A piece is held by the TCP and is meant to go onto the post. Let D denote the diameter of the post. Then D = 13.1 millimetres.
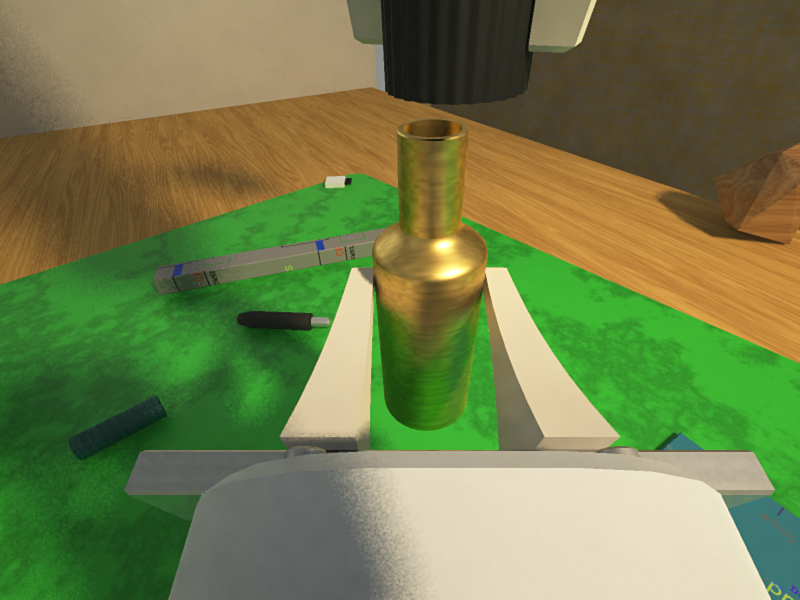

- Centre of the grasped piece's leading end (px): (454, 87)
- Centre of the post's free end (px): (432, 127)
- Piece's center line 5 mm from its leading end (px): (457, 43)
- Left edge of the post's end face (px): (396, 127)
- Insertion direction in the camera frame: [0.03, 0.77, 0.64]
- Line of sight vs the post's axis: 74°
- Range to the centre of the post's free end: 7.6 cm
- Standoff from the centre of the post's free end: 9.2 mm
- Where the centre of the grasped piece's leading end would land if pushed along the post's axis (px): (450, 156)
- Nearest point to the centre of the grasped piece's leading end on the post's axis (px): (434, 68)
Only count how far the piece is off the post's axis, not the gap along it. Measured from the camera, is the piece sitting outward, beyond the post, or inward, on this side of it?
Inward
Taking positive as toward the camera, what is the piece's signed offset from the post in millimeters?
+14.1 mm
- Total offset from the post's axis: 14.5 mm
